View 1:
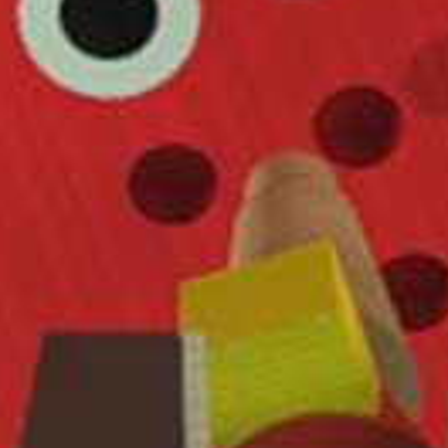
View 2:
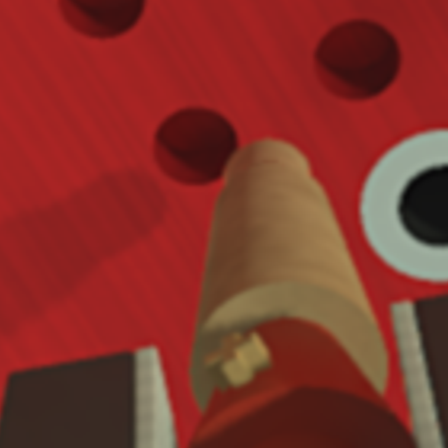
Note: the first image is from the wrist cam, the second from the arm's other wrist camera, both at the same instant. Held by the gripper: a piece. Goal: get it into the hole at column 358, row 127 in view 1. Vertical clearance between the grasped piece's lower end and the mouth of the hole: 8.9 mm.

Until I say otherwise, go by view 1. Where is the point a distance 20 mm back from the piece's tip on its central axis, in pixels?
[308, 337]
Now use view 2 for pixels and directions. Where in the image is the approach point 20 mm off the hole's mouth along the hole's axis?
[201, 272]
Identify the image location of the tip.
[266, 177]
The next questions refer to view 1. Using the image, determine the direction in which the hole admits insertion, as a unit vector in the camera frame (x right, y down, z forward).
[0.00, -0.39, 0.92]
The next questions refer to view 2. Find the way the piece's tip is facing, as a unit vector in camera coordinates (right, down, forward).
[0.00, -0.39, 0.92]
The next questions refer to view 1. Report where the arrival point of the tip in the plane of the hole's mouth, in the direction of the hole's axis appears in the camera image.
[285, 136]
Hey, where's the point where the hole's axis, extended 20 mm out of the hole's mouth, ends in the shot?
[381, 258]
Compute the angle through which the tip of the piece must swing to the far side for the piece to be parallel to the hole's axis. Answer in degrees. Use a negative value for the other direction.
0
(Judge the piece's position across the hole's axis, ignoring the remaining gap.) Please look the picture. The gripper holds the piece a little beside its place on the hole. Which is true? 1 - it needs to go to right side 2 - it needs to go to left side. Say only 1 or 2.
1
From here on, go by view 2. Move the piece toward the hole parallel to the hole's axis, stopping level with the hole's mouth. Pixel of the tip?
[261, 126]
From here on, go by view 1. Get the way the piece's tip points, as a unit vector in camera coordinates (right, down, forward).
[0.00, -0.39, 0.92]
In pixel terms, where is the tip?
[291, 191]
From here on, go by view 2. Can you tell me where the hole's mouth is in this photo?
[195, 146]
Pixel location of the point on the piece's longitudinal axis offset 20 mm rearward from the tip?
[282, 314]
